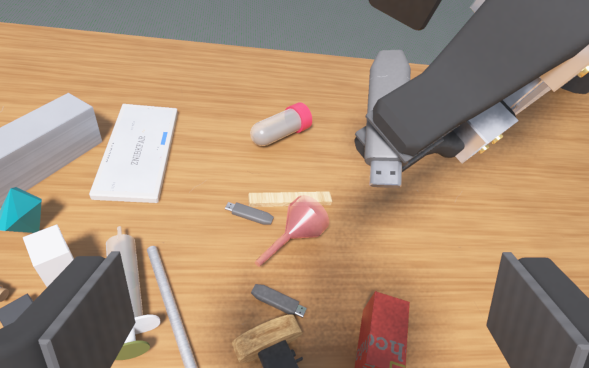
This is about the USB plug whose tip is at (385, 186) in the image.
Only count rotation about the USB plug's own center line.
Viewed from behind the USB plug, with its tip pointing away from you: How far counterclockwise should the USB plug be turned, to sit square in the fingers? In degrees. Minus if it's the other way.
19
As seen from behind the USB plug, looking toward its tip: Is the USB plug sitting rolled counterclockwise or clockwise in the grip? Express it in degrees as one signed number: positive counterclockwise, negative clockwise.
-19
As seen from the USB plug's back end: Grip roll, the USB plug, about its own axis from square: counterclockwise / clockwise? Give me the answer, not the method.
clockwise
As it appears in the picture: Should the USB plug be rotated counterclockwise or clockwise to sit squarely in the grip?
clockwise
